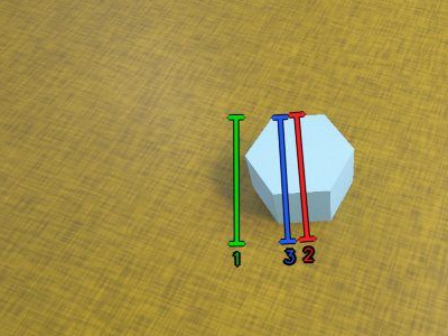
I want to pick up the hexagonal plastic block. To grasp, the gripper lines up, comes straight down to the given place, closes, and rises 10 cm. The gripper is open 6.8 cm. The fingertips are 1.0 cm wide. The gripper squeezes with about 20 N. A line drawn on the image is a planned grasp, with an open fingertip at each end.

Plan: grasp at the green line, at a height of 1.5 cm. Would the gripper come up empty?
Yes
